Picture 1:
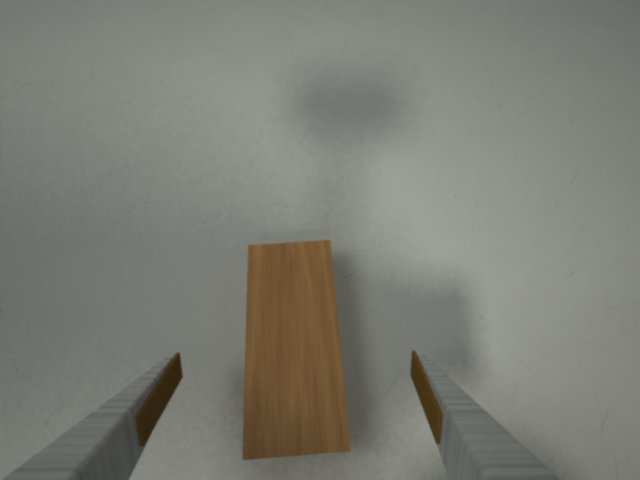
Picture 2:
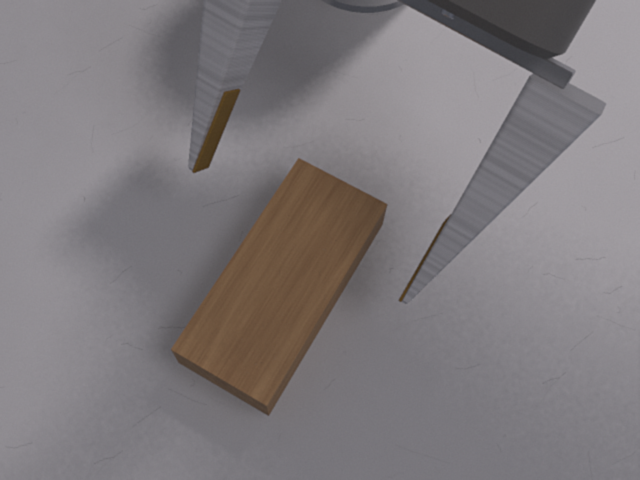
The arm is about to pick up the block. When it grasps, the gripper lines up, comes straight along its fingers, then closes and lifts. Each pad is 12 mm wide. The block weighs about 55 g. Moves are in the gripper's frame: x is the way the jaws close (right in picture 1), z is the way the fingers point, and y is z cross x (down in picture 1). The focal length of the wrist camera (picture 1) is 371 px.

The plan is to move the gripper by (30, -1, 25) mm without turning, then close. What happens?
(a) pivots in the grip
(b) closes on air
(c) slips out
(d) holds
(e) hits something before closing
e

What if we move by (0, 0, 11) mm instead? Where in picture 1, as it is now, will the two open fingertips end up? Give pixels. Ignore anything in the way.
(190, 349) and (404, 347)

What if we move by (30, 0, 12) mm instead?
(257, 347) and (470, 345)

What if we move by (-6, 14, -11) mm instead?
(160, 413) and (400, 410)

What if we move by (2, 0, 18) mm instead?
(199, 342) and (405, 340)

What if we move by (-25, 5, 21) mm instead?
(146, 348) and (347, 346)

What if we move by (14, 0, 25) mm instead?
(229, 333) and (427, 331)
